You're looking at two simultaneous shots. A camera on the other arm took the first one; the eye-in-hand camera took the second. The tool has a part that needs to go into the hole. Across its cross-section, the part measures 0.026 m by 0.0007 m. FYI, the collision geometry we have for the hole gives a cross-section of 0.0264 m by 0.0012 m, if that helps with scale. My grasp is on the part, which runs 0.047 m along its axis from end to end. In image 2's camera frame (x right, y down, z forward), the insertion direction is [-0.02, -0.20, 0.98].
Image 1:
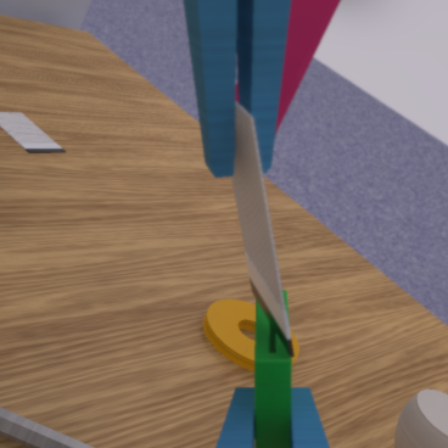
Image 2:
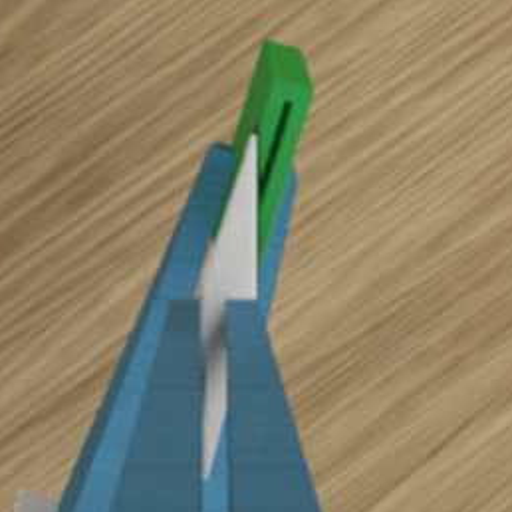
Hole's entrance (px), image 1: (272, 321)
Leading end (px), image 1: (271, 322)
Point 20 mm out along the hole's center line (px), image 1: (272, 227)
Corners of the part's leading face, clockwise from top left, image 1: (252, 293), (255, 292), (293, 355), (290, 356)
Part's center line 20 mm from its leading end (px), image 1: (255, 233)
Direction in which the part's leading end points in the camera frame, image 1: [0.15, 0.91, 0.40]
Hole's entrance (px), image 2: (263, 182)
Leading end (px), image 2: (257, 203)
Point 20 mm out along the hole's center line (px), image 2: (271, 235)
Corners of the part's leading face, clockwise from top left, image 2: (255, 126), (259, 126), (259, 277), (255, 277)
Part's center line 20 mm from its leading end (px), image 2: (238, 269)
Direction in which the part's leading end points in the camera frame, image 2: [0.16, -0.28, 0.95]
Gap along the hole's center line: 1.3 mm
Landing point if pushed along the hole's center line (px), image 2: (257, 200)
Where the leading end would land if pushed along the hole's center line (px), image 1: (271, 327)
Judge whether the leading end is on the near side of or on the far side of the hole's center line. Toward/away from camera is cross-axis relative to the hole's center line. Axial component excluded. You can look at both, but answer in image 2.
Far side
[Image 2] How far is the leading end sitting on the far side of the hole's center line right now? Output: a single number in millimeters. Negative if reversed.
+2.8
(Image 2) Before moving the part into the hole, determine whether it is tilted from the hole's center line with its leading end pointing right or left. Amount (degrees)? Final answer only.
11 deg right
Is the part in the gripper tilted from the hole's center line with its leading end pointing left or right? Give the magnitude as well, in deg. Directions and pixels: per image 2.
11 deg right
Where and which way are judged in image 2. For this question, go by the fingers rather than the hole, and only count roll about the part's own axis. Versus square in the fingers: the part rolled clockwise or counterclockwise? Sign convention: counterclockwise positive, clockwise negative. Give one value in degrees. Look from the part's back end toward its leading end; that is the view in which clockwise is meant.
0
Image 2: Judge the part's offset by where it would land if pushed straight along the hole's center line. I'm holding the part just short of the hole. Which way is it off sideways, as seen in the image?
Left.
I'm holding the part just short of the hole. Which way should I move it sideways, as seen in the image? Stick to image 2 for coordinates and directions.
Right.
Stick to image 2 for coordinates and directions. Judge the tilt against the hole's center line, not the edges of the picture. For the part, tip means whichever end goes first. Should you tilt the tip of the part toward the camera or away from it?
away
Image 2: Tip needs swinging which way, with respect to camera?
Away from the camera.
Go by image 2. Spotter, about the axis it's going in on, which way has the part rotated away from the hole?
Counterclockwise
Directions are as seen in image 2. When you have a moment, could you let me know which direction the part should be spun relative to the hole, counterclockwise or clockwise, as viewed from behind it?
Clockwise
